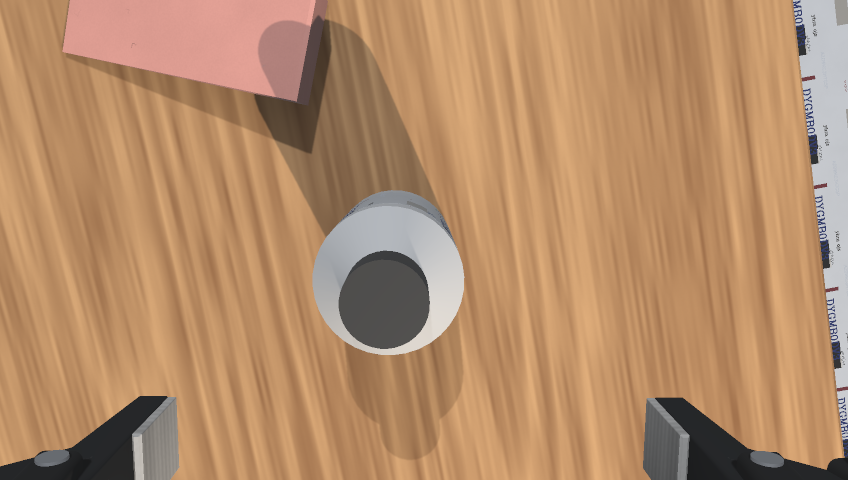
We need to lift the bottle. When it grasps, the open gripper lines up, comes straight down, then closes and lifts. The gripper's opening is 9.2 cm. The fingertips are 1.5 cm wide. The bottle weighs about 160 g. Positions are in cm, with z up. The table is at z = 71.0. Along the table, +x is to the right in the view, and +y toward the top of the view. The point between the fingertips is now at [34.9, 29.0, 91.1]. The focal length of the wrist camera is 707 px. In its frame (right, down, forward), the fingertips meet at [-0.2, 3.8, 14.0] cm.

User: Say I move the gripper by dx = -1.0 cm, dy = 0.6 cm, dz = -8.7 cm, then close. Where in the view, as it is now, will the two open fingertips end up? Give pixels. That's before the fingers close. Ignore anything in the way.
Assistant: [237, 301] and [526, 303]

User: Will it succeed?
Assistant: Yes.
